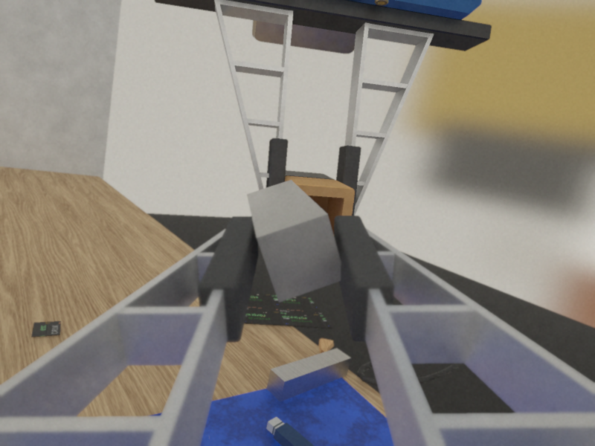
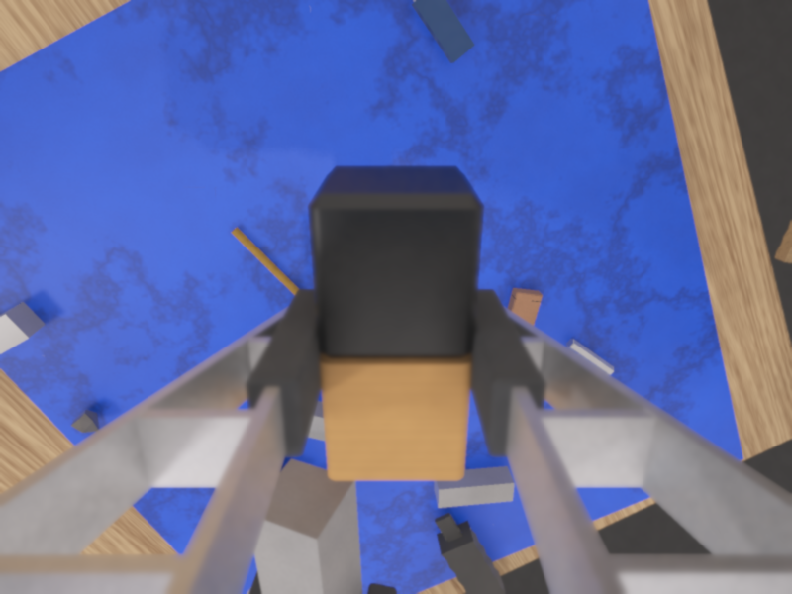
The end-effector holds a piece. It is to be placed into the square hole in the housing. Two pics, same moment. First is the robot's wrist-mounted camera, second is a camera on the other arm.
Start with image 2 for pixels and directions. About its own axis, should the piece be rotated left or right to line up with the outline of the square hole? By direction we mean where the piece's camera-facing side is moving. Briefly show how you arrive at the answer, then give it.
Across its tip, its midline runs from [270, 484] to [337, 507]
Matched to the square hole, that would run from [263, 495] to [342, 495]
So it's rolled about 23° left
=> right

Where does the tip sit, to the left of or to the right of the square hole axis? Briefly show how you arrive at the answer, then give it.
Tip at [302, 495], square hole at [396, 436]
Gap along the axis ≈ 10.6 mm
Pushed straight in, it lands at [298, 452]
Its miss has a component of 98.2 px left
Scale that way ≈ 5.38 px/mm
Offset = 98.2 / 5.38 = 18.3 mm
=> left

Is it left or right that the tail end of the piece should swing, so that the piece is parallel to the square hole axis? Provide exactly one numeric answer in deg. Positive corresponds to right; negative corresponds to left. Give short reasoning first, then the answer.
Tip at [302, 495]
20 mm back along its center line: [311, 565]
If it were straight, that would be at [310, 566]
The difference has a component of 1.5 px right
At about 4.87 px/mm, that's 1.5 / 4.87 = 0.3 mm
Its tail end leans asin(0.3 / 20) = 1° that way, so its tip points left
=> -1

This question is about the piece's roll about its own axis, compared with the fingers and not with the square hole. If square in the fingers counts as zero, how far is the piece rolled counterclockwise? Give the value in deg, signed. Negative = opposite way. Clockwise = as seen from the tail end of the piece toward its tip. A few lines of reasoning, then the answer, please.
Across its tip, its midline runs from [270, 484] to [337, 507]
Square in the fingers, that would run from [265, 492] to [341, 498]
So it's rolled about 16° counterclockwise
=> 16

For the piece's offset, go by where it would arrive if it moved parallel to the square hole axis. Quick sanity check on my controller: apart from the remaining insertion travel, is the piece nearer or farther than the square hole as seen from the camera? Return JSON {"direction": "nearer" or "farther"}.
{"direction": "nearer"}

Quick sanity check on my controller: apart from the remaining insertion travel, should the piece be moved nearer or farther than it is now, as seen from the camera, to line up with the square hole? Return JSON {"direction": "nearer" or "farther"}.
{"direction": "farther"}

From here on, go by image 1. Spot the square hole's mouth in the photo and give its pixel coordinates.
[320, 217]

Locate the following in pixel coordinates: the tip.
[275, 208]

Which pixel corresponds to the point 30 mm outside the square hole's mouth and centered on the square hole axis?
[342, 241]

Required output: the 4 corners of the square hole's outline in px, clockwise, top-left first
[301, 194], [344, 198], [338, 240], [296, 237]

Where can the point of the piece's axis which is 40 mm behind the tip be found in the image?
[296, 246]

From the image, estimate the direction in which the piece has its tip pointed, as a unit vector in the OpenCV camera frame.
[-0.17, -0.25, 0.95]

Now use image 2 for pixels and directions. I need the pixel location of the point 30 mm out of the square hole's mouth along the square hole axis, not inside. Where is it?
[396, 546]

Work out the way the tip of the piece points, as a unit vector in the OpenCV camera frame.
[-0.01, -0.90, -0.43]

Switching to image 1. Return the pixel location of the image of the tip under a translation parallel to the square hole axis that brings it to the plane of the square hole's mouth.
[272, 202]
